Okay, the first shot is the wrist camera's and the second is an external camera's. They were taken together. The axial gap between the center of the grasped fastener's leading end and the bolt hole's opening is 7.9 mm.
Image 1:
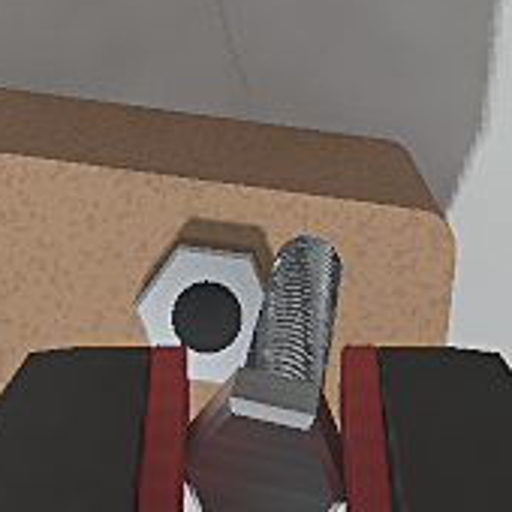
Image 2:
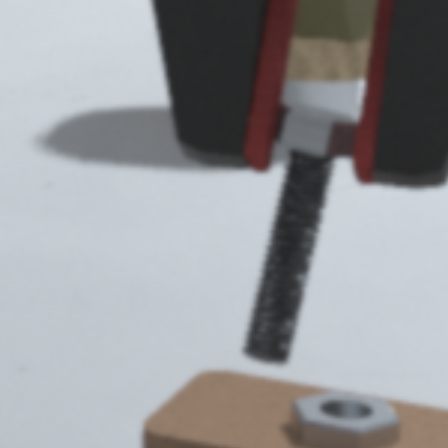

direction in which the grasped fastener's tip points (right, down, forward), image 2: [-0.22, 0.95, 0.22]
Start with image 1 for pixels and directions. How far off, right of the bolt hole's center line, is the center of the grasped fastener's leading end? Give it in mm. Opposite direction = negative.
9.0
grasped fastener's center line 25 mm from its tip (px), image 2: (312, 153)
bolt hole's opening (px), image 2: (346, 409)
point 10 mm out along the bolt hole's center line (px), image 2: (352, 331)
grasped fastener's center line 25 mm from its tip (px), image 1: (270, 437)
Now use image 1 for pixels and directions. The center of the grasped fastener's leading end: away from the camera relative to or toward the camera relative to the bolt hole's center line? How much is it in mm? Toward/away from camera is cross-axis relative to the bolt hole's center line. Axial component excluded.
toward, 7.4 mm
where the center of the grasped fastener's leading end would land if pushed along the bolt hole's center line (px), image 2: (260, 420)
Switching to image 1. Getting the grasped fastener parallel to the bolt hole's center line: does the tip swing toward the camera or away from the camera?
away
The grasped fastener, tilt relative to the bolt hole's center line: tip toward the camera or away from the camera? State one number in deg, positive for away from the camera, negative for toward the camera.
-7
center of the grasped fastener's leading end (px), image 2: (265, 357)
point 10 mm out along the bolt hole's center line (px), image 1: (201, 361)
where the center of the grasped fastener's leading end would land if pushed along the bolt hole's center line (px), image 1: (305, 238)
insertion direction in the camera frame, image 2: [-0.06, 0.95, 0.31]
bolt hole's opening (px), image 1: (207, 317)
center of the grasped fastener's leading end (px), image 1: (308, 266)
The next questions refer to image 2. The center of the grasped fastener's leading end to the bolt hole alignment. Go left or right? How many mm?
right, 10.1 mm
